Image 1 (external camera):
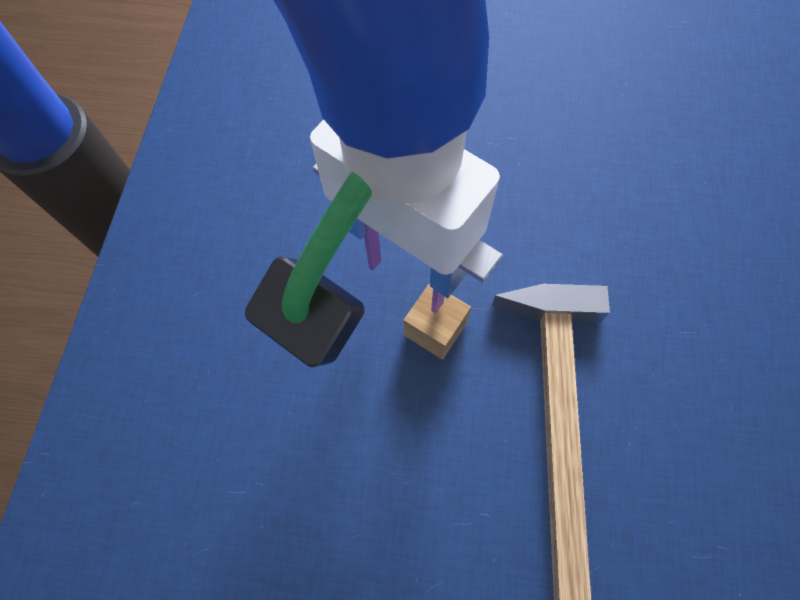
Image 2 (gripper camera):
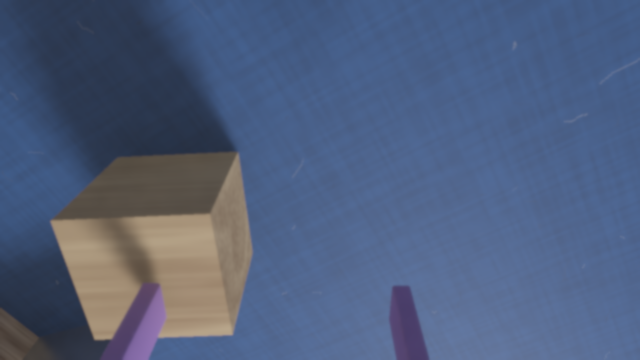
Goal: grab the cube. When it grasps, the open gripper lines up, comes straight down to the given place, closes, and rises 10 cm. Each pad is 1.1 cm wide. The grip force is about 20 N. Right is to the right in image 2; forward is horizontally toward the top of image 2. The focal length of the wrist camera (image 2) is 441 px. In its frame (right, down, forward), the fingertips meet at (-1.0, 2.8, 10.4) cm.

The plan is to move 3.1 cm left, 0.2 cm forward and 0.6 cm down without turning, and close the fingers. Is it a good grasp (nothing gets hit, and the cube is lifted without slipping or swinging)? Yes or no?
Yes
